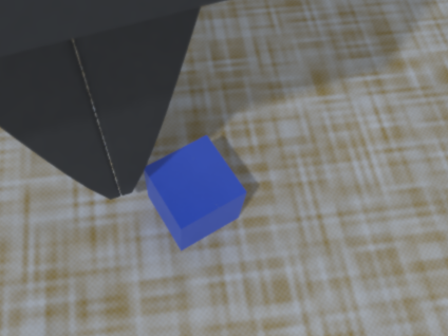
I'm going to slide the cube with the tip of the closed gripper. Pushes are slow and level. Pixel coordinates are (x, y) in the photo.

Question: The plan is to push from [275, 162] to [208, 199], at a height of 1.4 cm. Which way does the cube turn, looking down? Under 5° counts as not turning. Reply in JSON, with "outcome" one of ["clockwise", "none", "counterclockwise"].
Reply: {"outcome": "clockwise"}
